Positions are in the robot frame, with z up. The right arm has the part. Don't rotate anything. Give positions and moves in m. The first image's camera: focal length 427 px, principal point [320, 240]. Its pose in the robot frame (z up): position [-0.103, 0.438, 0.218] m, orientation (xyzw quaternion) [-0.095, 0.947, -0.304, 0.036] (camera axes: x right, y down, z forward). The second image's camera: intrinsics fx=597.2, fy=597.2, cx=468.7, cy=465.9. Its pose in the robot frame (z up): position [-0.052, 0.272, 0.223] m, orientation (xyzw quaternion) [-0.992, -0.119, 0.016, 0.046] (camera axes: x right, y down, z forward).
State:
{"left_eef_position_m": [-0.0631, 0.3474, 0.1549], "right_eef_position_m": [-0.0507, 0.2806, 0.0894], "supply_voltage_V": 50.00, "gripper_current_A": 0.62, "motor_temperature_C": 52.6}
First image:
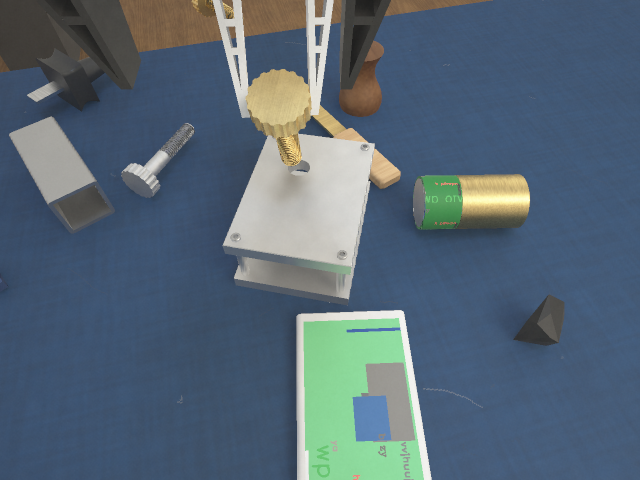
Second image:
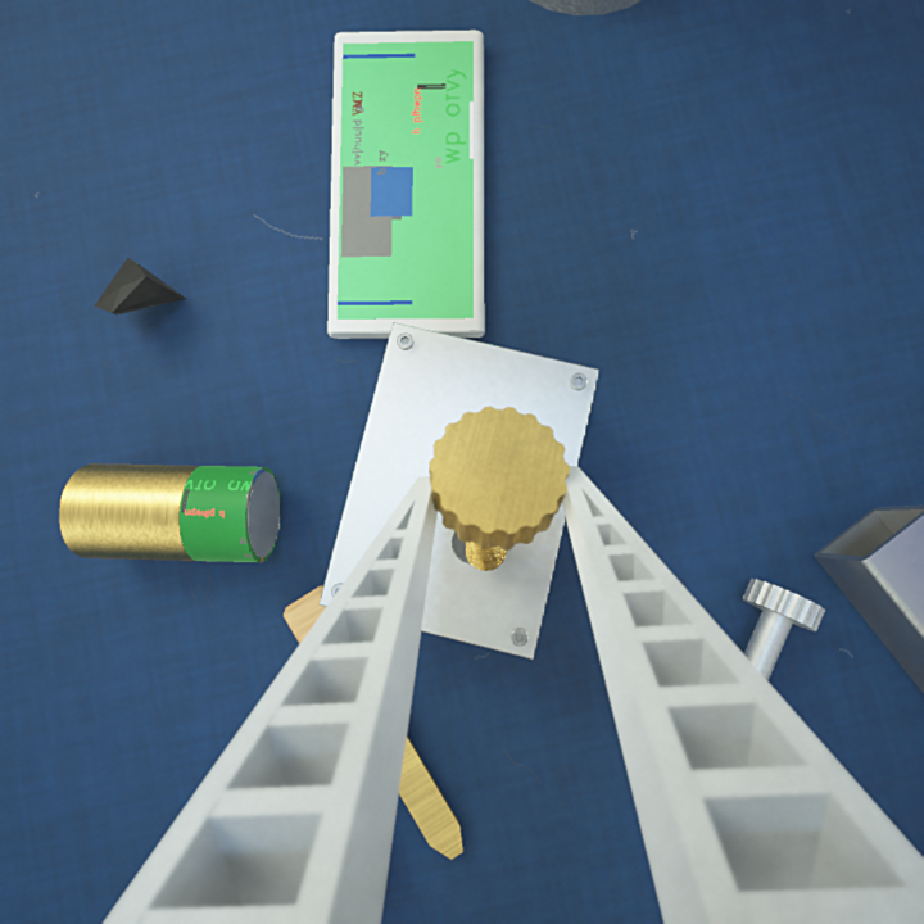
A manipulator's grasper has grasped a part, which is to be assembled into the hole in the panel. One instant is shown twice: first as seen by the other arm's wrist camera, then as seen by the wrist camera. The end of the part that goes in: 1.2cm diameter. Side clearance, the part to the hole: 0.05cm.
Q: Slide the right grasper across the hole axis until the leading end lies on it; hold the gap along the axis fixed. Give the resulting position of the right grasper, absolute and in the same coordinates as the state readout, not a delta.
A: [-0.0551, 0.2821, 0.0894]
